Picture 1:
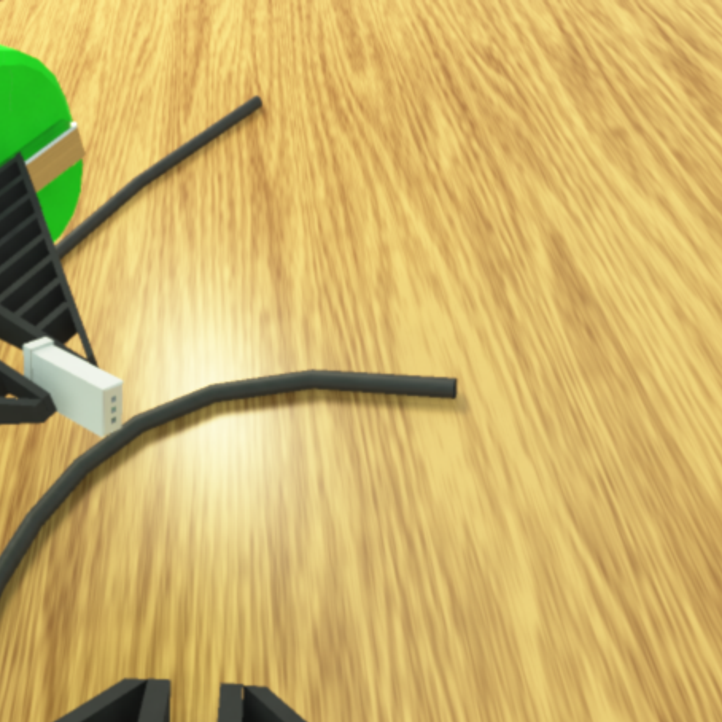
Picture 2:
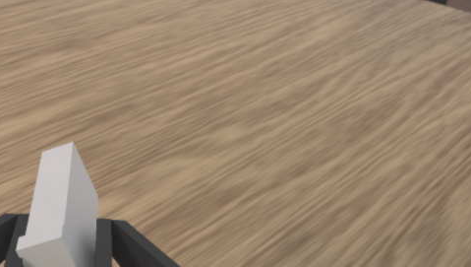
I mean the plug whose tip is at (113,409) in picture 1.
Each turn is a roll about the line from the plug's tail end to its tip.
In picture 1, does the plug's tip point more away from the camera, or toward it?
Toward

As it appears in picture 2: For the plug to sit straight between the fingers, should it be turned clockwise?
Yes

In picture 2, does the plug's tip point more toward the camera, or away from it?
Away

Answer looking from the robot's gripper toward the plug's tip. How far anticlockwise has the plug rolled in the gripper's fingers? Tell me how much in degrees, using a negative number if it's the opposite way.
23.9
